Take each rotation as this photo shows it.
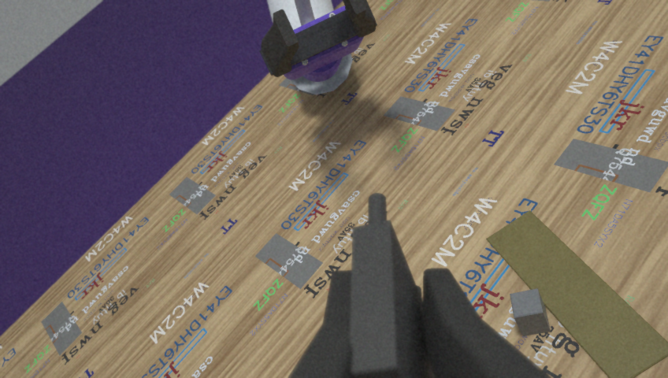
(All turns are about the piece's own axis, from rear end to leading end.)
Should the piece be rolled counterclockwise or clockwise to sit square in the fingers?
clockwise
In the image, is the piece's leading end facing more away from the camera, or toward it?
away
